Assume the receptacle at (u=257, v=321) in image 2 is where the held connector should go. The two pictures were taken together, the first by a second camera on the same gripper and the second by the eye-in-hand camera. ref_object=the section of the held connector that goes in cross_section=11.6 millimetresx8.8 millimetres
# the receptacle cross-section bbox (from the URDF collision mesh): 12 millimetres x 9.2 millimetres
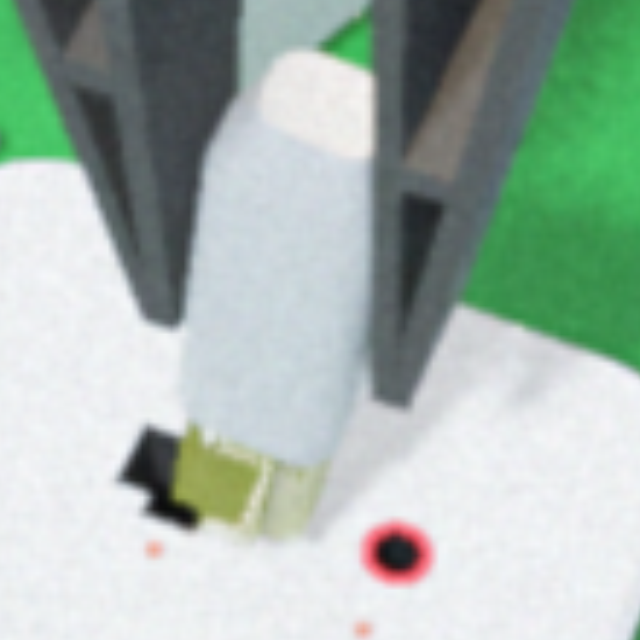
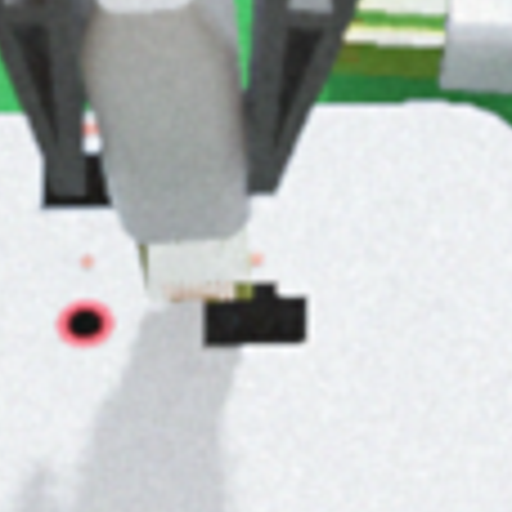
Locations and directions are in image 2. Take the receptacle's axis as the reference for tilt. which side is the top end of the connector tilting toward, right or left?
left
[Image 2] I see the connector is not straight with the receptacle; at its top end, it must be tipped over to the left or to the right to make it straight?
It must be tipped to the right.
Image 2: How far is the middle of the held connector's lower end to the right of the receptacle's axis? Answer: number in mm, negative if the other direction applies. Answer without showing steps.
-6.5
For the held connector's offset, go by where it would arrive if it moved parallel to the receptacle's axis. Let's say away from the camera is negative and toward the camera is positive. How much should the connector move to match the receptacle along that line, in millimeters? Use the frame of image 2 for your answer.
+3.0 mm
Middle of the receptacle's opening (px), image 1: (191,475)
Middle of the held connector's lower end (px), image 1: (248,495)
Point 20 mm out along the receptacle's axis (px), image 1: (195,338)
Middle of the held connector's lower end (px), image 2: (199,276)
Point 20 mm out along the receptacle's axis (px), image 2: (257,215)
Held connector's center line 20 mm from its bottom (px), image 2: (180,170)
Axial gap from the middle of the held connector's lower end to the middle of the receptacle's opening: 5.0 mm
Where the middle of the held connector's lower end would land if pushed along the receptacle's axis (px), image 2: (200,301)
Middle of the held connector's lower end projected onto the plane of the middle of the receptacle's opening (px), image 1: (246,525)
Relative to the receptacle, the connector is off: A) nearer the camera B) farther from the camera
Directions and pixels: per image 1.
A
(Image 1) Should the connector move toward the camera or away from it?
away
